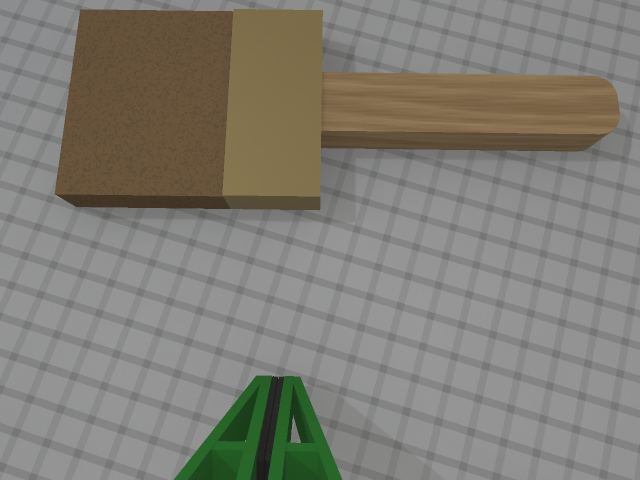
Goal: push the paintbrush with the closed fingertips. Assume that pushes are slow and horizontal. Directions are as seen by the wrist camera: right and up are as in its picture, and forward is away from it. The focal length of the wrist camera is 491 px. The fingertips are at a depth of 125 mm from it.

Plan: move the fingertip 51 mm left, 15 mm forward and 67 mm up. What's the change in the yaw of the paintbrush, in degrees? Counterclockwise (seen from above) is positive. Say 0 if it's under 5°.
-15
